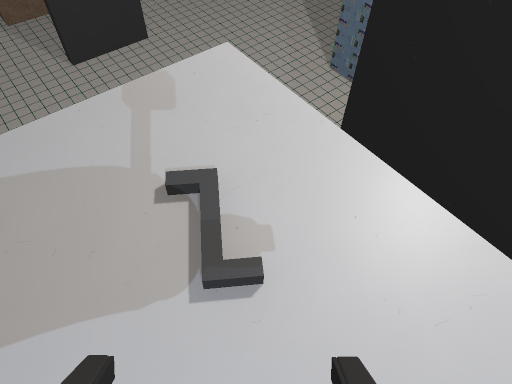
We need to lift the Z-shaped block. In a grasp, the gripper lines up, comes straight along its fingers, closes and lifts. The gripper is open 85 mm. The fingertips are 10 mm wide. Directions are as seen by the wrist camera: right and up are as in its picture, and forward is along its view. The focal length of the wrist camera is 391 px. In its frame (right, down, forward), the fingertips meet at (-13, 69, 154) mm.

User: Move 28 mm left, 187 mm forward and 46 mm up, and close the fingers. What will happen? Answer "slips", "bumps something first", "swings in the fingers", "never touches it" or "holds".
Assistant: holds

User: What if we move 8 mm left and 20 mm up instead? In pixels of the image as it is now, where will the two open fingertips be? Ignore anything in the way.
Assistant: (94, 314) and (310, 316)

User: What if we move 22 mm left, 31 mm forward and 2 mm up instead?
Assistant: (90, 332) and (271, 333)
